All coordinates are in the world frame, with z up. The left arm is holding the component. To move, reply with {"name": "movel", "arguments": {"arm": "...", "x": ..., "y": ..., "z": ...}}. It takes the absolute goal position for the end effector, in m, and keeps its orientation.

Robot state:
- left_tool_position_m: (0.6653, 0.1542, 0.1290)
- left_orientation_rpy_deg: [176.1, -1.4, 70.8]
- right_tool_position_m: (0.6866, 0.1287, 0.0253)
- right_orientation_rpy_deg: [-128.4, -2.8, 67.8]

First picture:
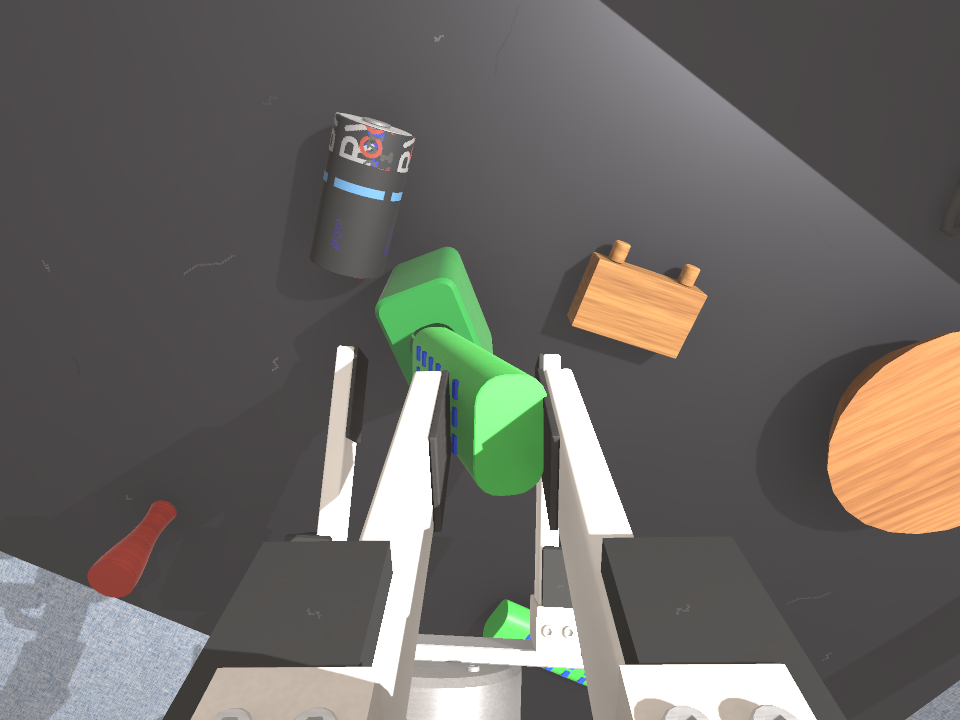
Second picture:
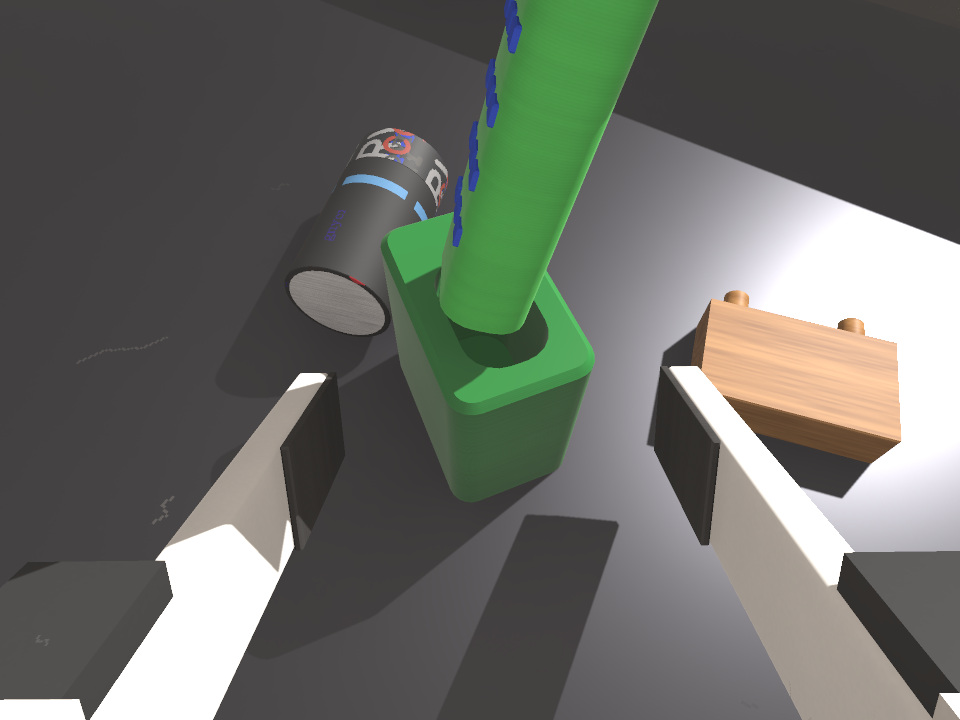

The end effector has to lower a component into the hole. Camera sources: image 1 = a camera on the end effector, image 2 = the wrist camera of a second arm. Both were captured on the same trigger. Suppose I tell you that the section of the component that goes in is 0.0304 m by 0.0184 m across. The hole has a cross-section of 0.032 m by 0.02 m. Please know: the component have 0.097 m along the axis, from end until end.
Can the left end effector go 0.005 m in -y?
{"name": "movel", "arguments": {"arm": "left", "x": 0.6653, "y": 0.1492, "z": 0.1290}}
